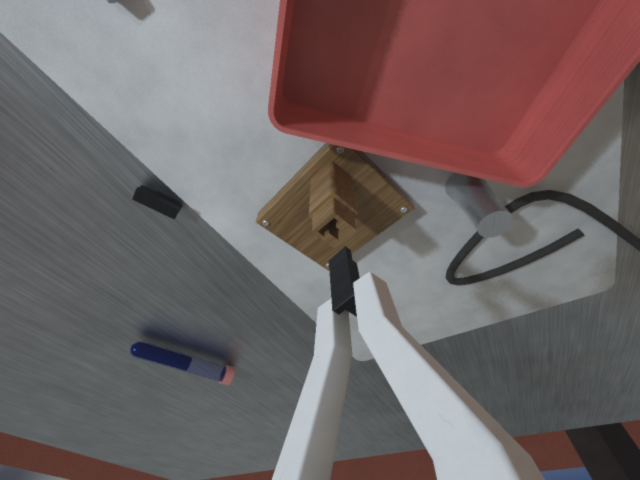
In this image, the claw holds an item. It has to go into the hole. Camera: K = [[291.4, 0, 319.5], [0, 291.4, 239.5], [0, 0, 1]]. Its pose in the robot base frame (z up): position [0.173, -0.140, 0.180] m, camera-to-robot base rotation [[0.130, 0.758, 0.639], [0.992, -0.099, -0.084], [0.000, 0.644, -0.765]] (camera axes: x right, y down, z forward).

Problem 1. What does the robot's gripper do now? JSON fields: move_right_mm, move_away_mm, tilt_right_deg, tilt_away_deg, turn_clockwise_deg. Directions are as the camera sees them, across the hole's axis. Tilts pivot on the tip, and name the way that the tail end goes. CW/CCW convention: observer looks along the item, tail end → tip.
{"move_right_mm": -4.2, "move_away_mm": 2.8, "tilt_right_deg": -2, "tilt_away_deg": 7, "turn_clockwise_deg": 2}

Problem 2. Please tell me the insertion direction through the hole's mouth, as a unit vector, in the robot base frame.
[0.00, 0.00, -1.00]

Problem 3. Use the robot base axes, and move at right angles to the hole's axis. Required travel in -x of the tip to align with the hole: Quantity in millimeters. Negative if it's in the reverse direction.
-2.7

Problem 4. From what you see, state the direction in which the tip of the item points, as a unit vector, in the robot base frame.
[0.11, -0.03, -0.99]

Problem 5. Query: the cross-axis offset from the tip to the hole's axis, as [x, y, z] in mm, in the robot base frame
[2.7, -4.3, 0.0]

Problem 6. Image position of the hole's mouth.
[334, 231]

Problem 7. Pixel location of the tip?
[345, 259]

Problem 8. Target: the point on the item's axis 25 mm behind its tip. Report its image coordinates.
[351, 301]

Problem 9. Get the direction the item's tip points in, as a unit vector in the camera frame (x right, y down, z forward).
[-0.02, -0.55, 0.83]

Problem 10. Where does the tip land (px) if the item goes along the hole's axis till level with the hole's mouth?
[342, 226]

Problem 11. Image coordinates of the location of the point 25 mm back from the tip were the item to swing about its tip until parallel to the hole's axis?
[349, 306]
